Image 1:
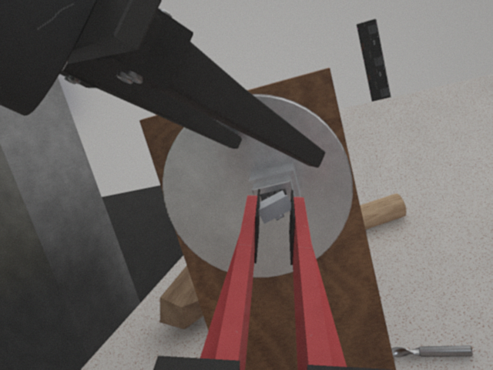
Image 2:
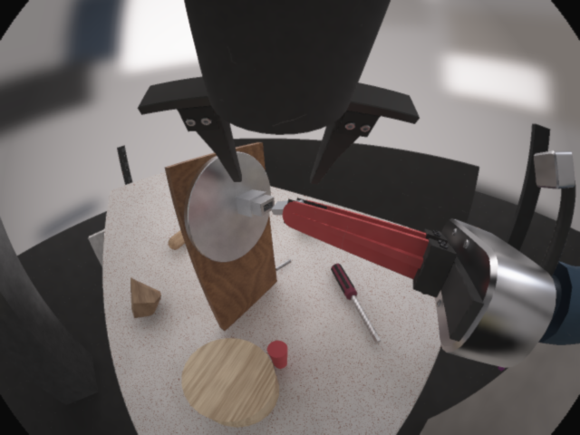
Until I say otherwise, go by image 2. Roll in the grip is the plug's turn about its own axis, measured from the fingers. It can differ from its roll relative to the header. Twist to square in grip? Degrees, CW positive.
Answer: +30°

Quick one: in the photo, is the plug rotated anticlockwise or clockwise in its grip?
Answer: It's rotated anticlockwise in its grip.

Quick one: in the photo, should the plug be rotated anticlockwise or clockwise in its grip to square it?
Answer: It should be rotated clockwise in its grip.

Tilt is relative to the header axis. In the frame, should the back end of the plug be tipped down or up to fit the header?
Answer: down

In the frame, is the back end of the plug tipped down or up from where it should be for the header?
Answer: up

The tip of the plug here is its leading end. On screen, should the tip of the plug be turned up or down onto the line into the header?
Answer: up

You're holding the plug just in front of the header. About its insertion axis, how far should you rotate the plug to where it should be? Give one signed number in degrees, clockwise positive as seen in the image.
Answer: +13°

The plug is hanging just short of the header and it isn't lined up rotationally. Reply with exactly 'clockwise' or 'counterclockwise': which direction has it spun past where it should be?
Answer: counterclockwise
